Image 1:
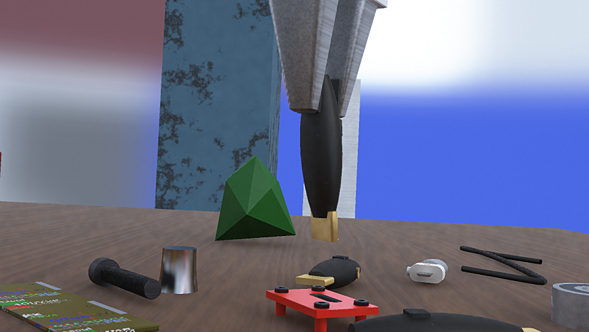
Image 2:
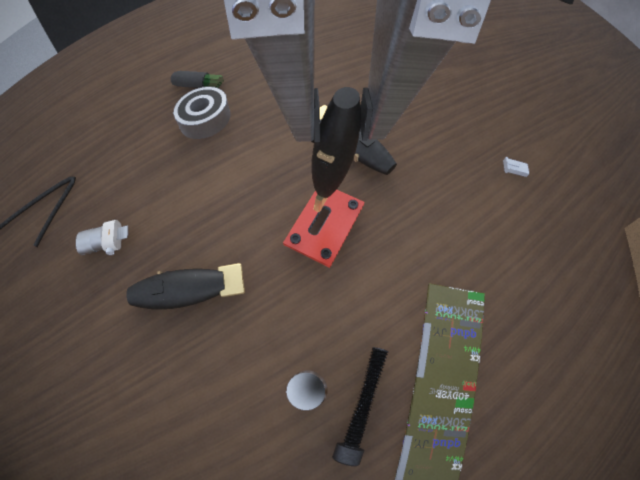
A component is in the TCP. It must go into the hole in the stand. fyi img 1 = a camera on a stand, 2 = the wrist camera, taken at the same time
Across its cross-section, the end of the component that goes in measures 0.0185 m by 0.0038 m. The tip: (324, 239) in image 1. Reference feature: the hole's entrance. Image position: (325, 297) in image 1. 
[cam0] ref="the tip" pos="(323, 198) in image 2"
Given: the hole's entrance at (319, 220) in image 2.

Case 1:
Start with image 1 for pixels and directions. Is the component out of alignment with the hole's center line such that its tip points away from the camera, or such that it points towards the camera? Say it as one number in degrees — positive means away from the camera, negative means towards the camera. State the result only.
3

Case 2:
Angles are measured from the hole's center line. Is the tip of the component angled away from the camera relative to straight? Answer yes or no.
yes

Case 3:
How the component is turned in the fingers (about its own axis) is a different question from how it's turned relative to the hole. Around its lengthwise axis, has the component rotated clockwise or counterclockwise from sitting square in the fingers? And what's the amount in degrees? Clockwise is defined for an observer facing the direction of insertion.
clockwise, 29°

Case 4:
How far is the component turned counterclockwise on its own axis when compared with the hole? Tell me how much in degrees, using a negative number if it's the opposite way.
2

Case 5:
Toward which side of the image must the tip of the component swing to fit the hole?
Left

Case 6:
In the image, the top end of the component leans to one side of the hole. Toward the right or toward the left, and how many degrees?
Toward the left, 5°

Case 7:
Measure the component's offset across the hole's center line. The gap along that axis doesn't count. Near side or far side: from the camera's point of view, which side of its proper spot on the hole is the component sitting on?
Near side
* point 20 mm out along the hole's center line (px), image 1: (327, 254)
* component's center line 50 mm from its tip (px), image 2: (336, 141)
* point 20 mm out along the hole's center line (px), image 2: (319, 203)
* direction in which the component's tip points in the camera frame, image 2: [-0.10, 0.36, 0.93]
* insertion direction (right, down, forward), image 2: [-0.01, 0.41, 0.91]
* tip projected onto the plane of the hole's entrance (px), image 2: (322, 221)
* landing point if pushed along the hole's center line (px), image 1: (322, 298)

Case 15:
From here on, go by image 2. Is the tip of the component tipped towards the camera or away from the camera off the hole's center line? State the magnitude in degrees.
away, 2°

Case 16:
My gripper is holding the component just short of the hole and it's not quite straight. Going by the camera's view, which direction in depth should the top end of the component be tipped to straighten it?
Away from the camera

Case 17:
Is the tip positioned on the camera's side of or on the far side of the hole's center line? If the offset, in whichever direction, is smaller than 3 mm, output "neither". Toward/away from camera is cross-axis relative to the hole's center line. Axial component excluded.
neither
